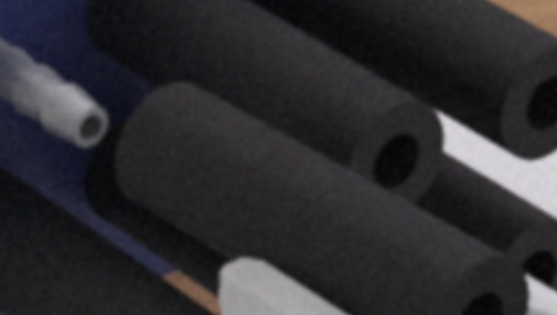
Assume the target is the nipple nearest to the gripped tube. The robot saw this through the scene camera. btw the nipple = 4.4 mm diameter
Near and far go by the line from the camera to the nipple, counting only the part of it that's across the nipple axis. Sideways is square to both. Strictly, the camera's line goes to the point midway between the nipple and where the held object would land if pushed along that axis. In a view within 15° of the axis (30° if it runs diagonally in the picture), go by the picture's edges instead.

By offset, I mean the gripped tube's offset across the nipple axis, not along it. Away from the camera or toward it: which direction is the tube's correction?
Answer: Away from the camera.
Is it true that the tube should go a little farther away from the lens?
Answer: Yes
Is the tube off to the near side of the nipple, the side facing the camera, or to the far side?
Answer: near
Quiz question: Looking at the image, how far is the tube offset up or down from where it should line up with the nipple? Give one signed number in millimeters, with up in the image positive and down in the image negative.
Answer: +2.1 mm
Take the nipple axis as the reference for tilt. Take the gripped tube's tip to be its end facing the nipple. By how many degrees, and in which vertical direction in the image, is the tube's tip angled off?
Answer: 2° down
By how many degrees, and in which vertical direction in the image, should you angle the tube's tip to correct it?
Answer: 2° up
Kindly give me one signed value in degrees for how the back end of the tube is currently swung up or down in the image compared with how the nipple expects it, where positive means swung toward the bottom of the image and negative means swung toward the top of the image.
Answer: -2°
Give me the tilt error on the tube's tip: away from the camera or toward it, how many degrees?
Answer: Toward the camera, 2°
